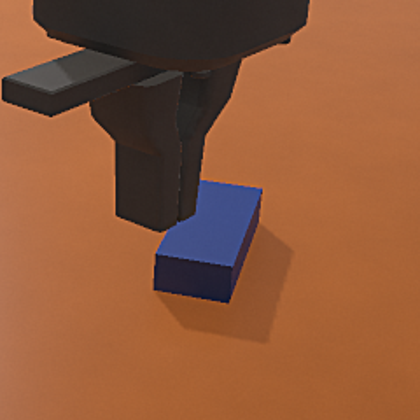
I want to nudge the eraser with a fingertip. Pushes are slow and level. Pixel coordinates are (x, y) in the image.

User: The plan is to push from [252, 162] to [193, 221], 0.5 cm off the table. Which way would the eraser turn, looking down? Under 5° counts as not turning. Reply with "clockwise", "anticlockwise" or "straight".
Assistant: anticlockwise
